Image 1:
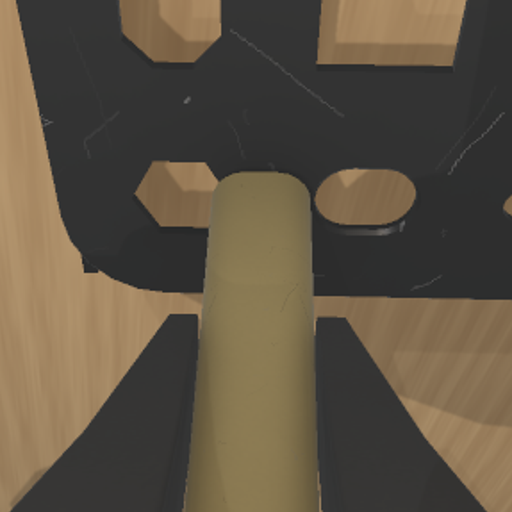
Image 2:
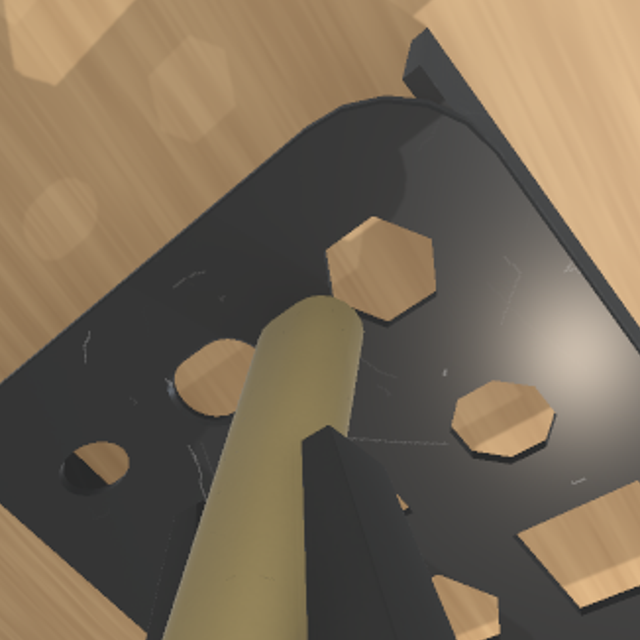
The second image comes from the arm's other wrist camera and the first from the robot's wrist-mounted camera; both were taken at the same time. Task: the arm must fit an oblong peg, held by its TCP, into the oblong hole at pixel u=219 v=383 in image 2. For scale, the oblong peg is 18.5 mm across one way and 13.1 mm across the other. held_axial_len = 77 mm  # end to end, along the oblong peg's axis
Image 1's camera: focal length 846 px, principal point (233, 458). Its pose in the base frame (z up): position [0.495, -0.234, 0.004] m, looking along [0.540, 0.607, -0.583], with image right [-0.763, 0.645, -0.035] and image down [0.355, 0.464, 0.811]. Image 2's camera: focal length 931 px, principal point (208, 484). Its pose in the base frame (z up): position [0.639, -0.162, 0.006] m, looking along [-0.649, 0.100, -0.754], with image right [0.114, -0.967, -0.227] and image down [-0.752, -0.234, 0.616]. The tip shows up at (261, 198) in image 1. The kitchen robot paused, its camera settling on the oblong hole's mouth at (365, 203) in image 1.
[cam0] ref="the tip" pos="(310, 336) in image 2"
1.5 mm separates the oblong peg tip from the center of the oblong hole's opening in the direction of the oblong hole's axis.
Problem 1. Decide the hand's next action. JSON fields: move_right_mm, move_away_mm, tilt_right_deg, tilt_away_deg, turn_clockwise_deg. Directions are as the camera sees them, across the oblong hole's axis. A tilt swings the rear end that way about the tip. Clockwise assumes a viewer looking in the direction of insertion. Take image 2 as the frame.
{"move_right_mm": -12.0, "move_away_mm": 15.9, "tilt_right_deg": -1, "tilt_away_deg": -1, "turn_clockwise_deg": 0}
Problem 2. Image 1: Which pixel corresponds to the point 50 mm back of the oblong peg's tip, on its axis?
(255, 400)
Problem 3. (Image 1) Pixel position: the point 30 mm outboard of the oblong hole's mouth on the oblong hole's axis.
(375, 316)
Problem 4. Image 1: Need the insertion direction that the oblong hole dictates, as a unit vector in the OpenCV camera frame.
[0.04, -0.81, 0.58]
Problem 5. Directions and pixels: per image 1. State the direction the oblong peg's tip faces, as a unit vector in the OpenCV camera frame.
[0.04, -0.79, 0.61]
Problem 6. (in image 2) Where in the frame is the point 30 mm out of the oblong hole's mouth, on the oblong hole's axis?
(177, 489)
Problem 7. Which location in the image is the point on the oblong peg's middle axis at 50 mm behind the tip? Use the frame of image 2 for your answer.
(260, 544)
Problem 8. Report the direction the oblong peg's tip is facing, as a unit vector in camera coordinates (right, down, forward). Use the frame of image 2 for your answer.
[0.21, -0.63, 0.75]
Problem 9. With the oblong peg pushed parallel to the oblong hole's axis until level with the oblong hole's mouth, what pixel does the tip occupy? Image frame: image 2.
(312, 332)
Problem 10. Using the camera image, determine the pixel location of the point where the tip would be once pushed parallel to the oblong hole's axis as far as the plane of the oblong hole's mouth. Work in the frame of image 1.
(261, 193)
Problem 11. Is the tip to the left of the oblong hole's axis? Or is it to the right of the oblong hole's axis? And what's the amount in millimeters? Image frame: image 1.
Left, 19.5 mm
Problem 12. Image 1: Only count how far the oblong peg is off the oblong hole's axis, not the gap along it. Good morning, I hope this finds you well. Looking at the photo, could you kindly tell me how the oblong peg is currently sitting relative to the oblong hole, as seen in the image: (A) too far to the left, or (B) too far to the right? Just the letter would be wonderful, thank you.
A
